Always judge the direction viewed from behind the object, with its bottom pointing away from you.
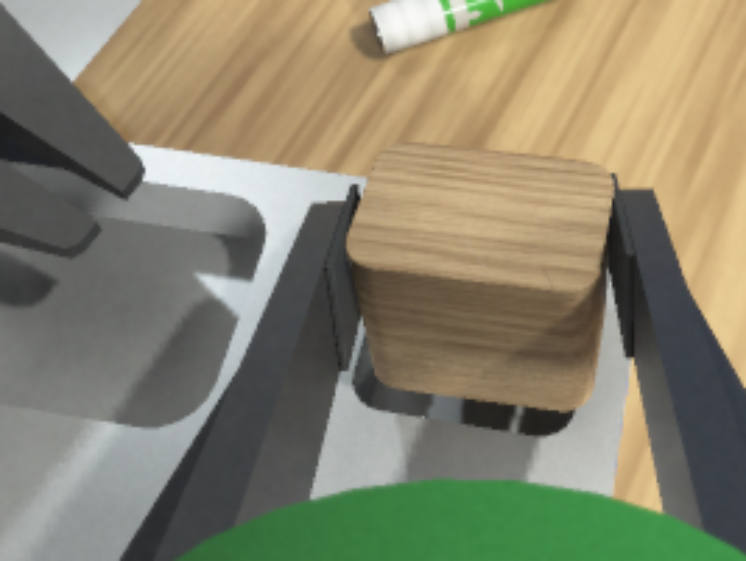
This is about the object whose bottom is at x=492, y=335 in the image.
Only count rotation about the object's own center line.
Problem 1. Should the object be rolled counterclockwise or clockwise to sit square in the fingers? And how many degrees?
counterclockwise, 11.5°
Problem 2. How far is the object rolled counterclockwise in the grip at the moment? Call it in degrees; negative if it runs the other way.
-11.5
